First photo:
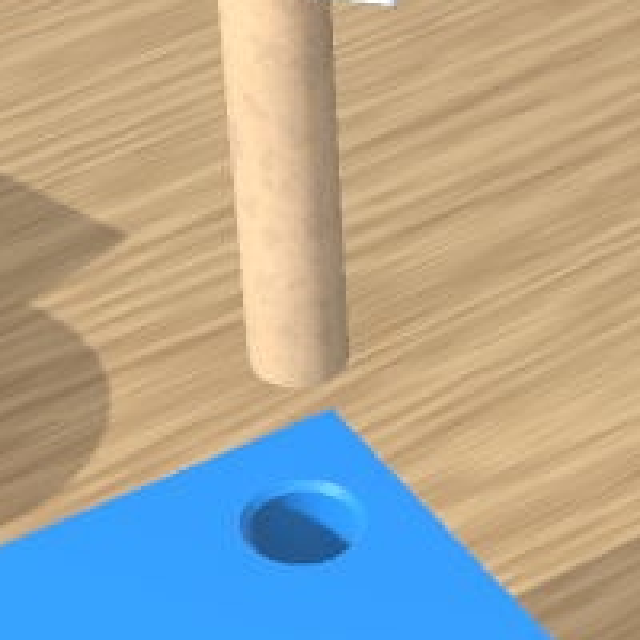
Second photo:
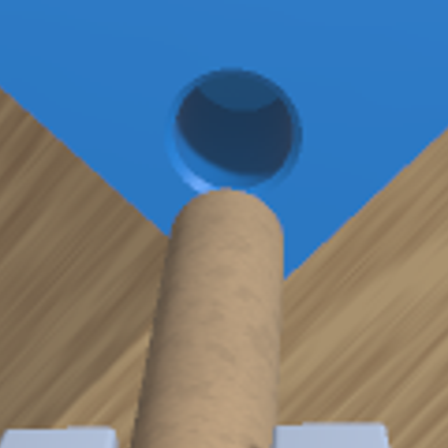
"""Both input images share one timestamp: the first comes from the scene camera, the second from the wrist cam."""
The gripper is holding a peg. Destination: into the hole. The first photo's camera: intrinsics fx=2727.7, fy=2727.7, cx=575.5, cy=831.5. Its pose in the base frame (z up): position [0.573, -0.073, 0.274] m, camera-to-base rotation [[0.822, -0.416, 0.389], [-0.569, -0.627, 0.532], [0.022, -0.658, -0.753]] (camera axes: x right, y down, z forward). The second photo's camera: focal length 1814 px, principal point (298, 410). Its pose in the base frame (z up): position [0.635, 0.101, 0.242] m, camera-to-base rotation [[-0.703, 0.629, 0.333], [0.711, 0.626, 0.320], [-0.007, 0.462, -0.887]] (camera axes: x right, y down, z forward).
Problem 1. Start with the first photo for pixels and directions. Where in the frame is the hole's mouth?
(303, 521)

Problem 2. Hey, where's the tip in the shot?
(298, 355)

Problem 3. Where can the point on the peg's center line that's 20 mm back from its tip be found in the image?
(288, 207)

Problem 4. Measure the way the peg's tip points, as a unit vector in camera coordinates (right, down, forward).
[-0.02, 0.66, 0.75]

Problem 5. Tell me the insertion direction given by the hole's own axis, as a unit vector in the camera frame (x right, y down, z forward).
[-0.02, 0.66, 0.75]

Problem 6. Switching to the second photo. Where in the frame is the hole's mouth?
(233, 136)

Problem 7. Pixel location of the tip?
(226, 243)

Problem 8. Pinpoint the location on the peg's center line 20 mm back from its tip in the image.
(217, 329)

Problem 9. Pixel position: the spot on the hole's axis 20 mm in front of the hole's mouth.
(225, 202)

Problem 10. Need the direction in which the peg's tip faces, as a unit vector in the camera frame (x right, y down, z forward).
[0.01, -0.46, 0.89]

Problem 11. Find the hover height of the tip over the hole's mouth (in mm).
22.1

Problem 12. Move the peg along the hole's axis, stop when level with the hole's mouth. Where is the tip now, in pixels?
(235, 166)

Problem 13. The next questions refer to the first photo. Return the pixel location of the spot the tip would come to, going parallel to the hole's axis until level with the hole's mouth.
(308, 502)

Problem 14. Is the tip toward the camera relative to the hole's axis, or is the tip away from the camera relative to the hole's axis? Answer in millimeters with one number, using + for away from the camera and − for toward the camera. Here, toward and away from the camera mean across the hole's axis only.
3.3

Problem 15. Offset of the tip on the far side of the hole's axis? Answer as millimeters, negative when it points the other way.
3.3

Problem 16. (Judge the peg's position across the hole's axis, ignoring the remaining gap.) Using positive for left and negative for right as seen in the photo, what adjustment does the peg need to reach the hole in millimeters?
+0.8 mm
